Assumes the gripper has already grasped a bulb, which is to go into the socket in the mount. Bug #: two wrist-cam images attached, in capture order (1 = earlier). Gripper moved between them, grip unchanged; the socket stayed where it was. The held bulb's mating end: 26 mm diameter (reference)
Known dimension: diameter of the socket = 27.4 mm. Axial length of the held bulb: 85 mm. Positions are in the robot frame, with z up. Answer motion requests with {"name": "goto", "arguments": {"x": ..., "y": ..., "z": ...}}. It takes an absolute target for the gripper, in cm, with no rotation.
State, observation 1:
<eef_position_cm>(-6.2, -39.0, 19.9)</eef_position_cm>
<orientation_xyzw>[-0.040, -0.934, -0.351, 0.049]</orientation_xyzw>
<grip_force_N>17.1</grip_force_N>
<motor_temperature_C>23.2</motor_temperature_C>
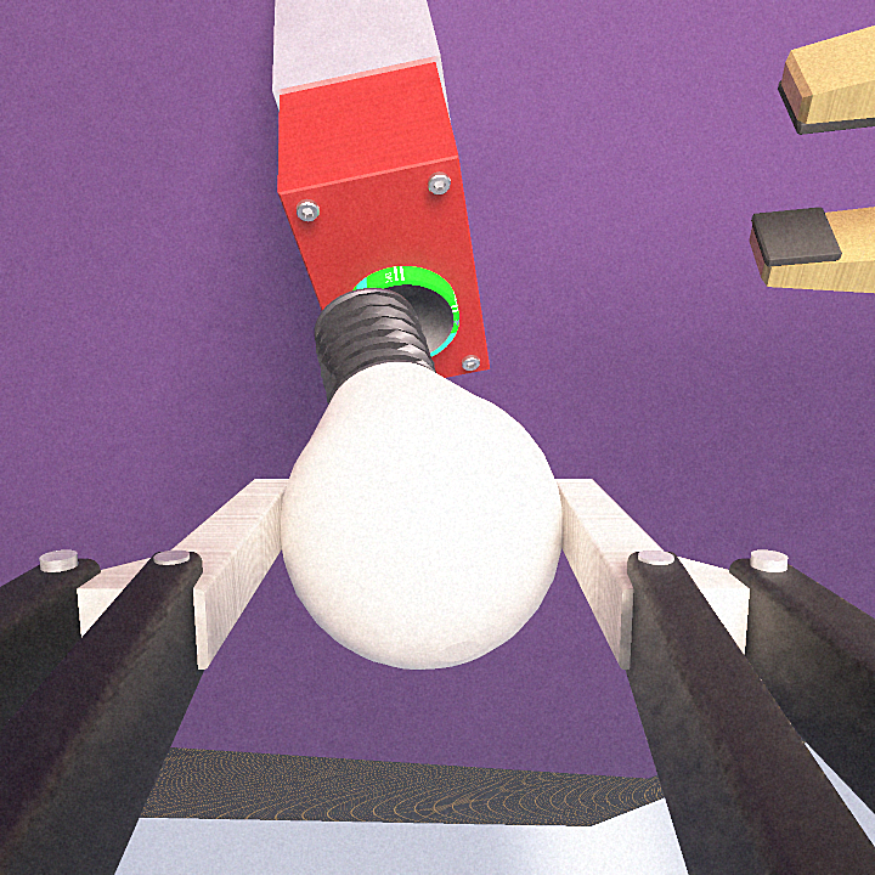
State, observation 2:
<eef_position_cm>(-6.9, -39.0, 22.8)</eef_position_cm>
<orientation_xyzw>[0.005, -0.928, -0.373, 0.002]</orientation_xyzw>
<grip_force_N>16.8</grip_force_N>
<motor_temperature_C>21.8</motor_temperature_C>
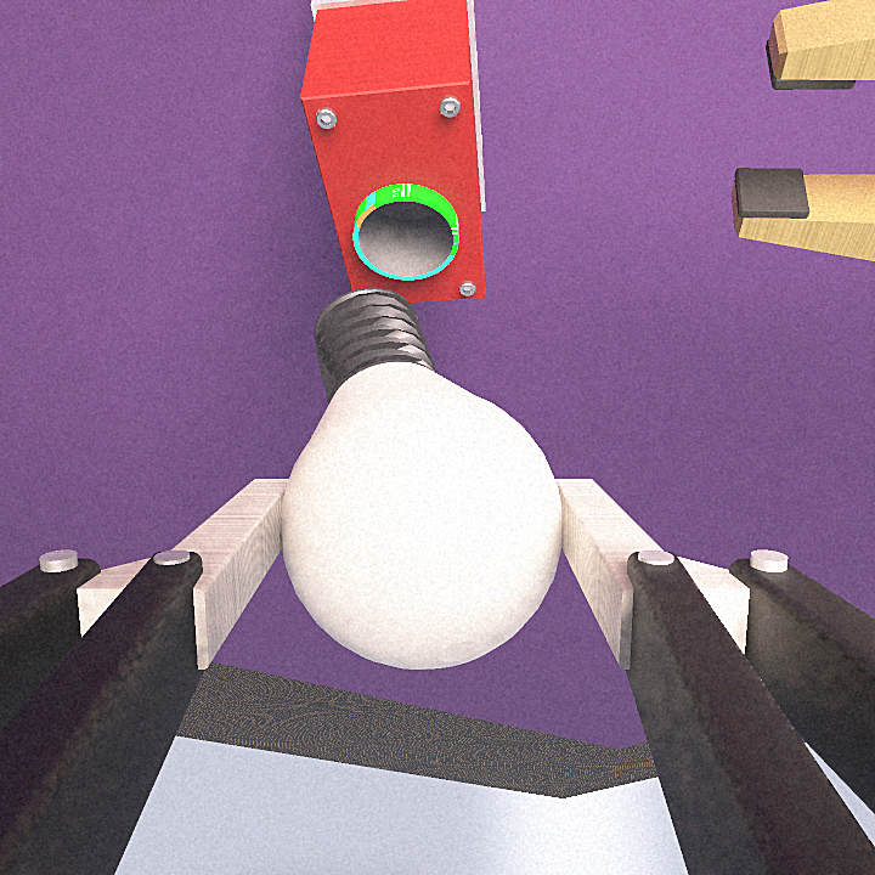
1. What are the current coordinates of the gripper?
(-6.9, -39.0, 22.8)
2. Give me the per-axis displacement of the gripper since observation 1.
(-0.7, 0.0, 2.9)
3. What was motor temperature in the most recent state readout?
21.8 C
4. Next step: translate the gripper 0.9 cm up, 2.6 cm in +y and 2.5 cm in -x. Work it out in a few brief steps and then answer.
Now at (-6.9, -39.0, 22.8)
Move by (-2.5, 2.6, 0.9)
x: -6.9 - 2.5 = -9.4
y: -39.0 + 2.6 = -36.4
z: 22.8 + 0.9 = 23.7
=> {"name": "goto", "arguments": {"x": -9.4, "y": -36.4, "z": 23.7}}
